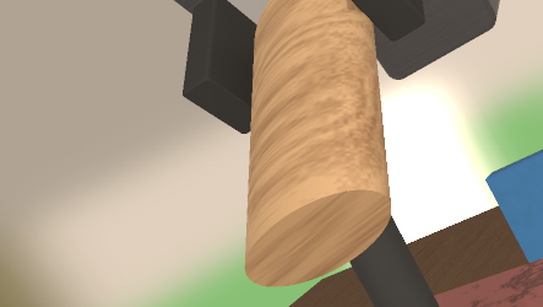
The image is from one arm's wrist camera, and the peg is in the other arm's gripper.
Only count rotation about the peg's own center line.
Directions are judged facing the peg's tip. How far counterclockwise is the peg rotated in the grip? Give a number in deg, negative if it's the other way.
13
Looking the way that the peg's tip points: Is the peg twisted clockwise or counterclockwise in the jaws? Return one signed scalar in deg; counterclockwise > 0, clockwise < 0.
-13
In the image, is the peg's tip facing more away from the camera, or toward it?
toward
